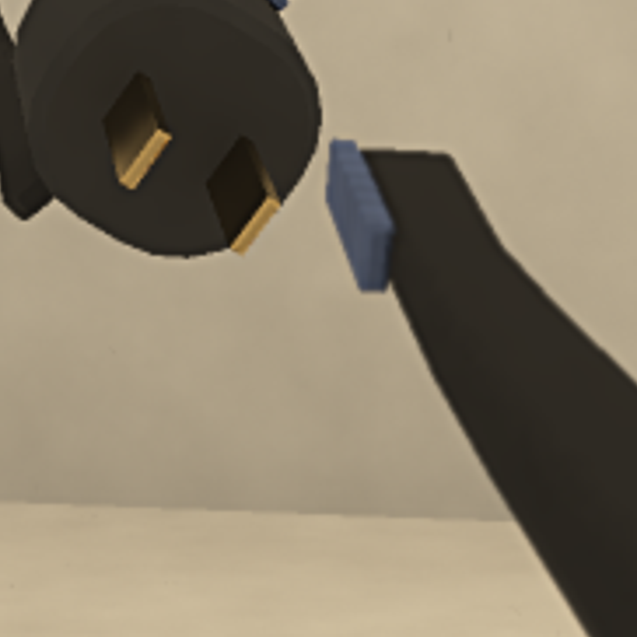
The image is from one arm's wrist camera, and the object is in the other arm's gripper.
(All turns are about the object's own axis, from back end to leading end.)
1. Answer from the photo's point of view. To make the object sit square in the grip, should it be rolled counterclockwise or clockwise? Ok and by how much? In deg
14.2° clockwise
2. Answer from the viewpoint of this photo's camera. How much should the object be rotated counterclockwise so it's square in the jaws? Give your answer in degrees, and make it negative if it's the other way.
-14.2
